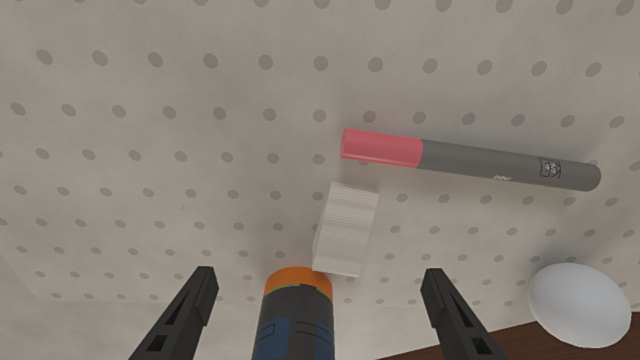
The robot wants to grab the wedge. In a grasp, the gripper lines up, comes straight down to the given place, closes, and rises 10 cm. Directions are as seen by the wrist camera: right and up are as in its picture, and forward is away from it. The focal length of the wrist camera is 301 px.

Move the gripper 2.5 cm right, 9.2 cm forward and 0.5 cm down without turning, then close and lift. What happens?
It's held firmly, and lifts cleanly.

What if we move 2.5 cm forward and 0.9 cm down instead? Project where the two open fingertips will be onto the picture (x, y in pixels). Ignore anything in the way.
[236, 280] and [403, 281]

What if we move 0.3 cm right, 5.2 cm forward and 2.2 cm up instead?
[256, 204] and [395, 205]

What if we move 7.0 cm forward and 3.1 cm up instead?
[257, 186] and [382, 187]
